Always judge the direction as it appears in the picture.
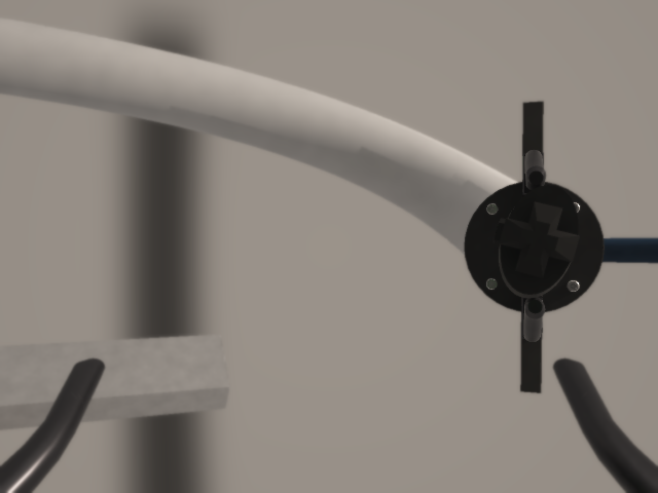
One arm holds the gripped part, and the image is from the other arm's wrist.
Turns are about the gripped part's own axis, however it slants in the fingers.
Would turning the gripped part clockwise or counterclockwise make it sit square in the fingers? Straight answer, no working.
counterclockwise
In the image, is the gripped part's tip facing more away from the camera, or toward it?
toward
